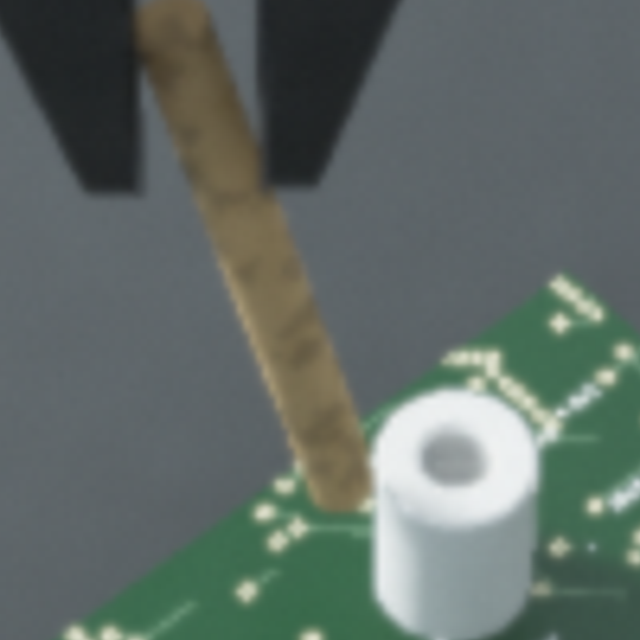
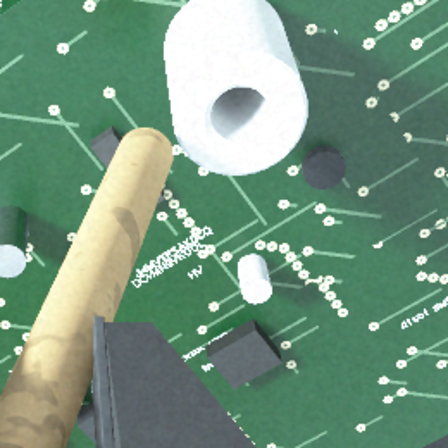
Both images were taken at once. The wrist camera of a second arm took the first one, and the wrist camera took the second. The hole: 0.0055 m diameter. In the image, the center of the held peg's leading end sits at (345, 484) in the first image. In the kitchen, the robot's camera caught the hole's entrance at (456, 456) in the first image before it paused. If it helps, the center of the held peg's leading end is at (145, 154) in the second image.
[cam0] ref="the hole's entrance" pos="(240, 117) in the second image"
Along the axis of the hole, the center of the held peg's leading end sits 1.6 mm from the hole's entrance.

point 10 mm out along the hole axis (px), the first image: (458, 379)
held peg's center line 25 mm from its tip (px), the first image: (265, 275)
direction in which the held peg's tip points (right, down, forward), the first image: [0.17, 0.68, 0.71]
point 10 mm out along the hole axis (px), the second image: (252, 166)
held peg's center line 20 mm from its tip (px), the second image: (104, 250)
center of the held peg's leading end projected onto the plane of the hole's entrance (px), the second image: (145, 146)
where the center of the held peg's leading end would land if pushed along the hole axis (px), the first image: (345, 496)
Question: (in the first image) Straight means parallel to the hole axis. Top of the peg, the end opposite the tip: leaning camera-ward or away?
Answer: Away
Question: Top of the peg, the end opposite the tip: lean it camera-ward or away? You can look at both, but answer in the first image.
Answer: Camera-ward
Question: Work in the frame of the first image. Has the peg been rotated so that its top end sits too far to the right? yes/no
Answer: no
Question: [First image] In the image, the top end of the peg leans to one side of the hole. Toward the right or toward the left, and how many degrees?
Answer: Toward the left, 12.0°
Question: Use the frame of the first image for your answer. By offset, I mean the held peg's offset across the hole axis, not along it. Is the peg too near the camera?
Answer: Yes
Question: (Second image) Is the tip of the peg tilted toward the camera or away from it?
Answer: away
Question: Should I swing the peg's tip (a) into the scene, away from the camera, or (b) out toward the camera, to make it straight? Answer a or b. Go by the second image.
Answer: b
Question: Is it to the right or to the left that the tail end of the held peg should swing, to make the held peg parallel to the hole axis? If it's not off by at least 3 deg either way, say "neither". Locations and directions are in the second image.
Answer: right
